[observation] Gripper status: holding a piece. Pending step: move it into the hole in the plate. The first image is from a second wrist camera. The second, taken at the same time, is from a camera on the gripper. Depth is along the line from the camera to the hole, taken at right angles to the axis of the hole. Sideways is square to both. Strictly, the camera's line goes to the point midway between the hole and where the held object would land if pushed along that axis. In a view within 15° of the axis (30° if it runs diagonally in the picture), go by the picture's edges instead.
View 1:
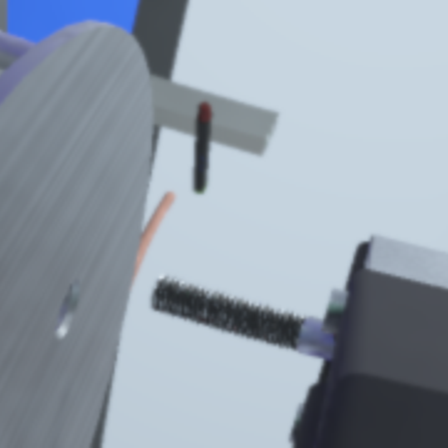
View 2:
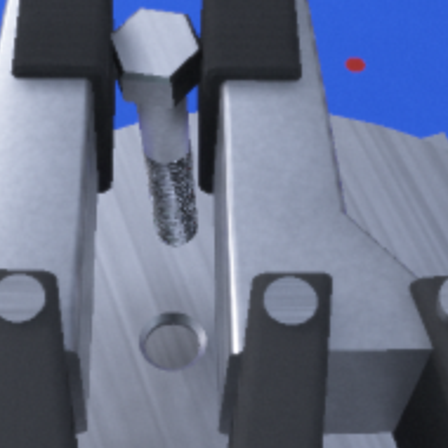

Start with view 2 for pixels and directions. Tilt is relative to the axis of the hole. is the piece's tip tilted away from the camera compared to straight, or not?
yes
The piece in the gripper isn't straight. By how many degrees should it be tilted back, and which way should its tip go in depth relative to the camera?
6.7°, tip toward the camera
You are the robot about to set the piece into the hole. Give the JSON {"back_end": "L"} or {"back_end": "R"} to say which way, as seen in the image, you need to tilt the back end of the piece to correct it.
{"back_end": "R"}
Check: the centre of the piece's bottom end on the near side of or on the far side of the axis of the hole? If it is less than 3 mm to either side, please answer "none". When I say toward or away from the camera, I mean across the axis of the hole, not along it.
far side
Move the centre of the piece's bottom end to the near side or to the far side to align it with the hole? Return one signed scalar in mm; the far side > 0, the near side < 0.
-12.3
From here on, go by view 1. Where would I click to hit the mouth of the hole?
[68, 309]
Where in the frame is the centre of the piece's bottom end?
[157, 291]
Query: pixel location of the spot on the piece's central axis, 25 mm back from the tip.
[320, 338]
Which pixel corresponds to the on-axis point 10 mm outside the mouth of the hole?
[136, 333]
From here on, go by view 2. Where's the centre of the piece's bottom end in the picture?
[176, 227]
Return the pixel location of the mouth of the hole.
[172, 341]
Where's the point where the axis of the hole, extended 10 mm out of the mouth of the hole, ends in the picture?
[174, 304]
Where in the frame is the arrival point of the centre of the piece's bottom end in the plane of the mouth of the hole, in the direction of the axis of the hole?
[174, 265]
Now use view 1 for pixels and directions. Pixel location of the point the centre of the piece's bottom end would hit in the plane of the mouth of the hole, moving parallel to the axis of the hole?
[96, 271]
